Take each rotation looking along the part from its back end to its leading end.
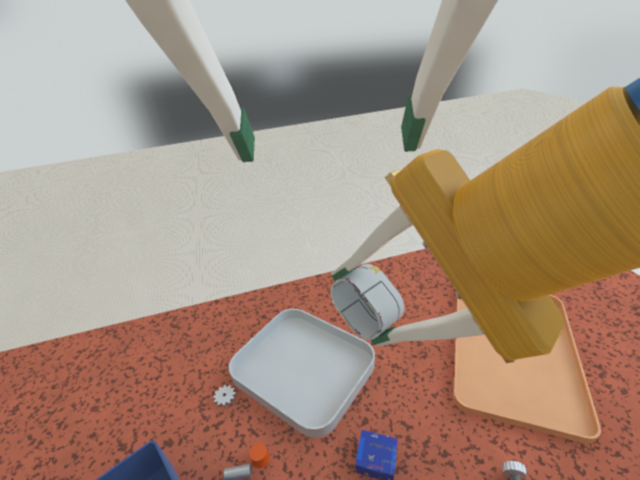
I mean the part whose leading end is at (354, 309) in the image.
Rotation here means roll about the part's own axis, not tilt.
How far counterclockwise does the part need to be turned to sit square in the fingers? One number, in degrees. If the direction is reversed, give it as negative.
8

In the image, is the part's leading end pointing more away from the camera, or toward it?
toward

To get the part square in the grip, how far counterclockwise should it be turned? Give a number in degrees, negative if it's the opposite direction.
8
